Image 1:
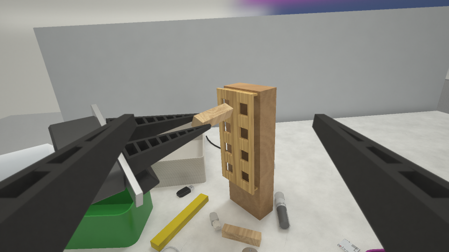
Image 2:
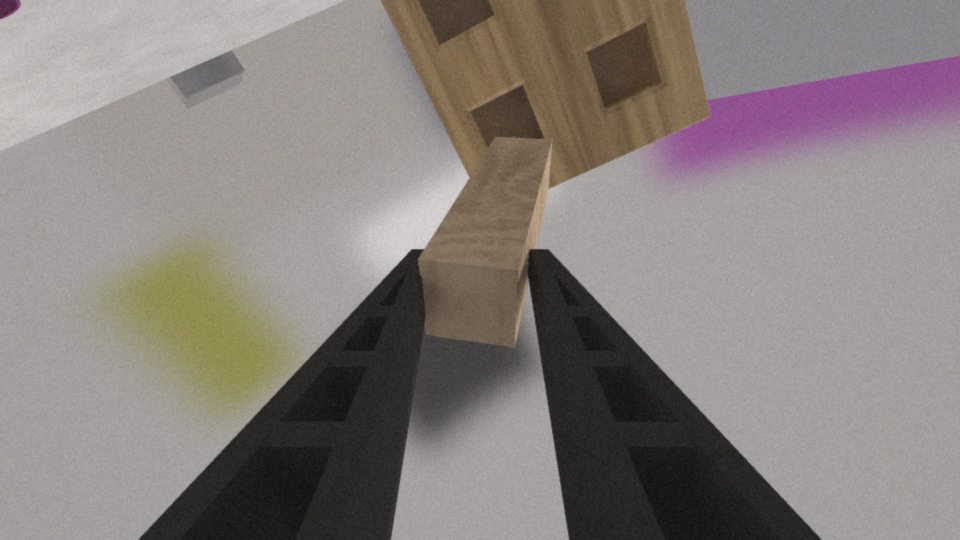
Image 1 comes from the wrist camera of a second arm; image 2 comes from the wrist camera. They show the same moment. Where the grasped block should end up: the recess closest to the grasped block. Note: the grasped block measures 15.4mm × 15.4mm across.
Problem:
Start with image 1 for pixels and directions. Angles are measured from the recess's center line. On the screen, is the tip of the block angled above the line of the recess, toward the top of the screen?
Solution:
Yes

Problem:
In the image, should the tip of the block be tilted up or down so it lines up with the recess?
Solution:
down

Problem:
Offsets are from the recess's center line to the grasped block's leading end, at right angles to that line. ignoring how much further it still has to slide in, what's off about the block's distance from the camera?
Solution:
it's too close

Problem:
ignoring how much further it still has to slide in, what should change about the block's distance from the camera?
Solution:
make it farther

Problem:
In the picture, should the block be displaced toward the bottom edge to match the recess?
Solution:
Yes

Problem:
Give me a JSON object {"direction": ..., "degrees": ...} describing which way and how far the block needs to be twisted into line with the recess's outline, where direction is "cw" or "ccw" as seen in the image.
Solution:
{"direction": "ccw", "degrees": 25.7}

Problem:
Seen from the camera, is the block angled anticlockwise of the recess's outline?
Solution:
No

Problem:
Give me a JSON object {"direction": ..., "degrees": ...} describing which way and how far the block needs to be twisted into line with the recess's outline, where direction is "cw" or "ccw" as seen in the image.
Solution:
{"direction": "ccw", "degrees": 25.7}

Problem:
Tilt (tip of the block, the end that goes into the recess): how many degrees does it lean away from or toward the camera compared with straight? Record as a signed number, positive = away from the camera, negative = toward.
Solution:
12.3°

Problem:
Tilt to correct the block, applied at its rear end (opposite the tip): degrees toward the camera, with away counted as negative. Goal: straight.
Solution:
-12.3°
